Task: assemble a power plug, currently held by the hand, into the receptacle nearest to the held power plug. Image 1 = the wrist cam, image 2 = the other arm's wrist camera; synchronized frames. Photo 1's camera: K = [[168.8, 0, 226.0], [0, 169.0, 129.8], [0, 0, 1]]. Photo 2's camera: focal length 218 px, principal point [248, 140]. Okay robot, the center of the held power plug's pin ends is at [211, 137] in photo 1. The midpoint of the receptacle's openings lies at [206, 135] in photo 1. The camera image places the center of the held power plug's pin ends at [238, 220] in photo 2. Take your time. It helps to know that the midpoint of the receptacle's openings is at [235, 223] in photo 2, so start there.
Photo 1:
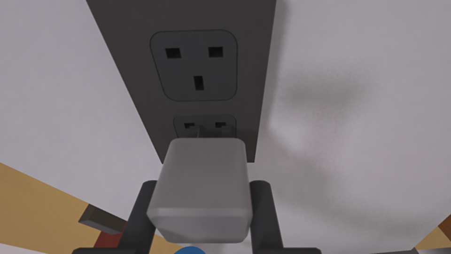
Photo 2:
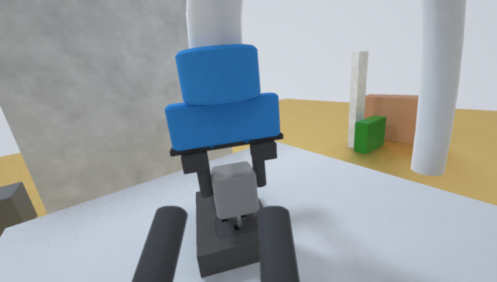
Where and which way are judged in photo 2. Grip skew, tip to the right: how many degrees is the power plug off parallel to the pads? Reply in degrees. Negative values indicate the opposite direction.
0
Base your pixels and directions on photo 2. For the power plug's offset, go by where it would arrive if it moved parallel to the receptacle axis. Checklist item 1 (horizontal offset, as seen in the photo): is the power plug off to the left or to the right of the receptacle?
Right
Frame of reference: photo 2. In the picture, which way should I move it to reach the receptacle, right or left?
left
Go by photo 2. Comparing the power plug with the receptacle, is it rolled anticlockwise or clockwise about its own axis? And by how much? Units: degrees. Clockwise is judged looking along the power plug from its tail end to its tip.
2 degrees clockwise
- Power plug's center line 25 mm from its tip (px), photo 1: [208, 165]
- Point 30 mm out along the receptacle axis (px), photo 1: [202, 168]
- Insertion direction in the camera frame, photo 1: [0.00, -0.67, 0.74]
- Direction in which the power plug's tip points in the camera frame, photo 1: [0.00, -0.67, 0.74]
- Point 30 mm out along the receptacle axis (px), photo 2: [232, 200]
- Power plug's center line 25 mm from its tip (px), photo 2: [236, 201]
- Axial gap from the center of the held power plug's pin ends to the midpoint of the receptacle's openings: 3 mm
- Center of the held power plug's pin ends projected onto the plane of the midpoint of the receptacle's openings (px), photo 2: [238, 222]
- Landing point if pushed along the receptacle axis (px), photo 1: [211, 135]
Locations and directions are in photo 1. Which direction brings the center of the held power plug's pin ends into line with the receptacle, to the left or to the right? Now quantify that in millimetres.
4 mm left
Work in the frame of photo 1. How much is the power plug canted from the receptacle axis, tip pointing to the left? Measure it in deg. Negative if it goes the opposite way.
0
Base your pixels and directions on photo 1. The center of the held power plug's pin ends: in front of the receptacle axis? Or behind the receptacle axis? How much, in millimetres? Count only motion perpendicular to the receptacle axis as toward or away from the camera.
1 mm in front
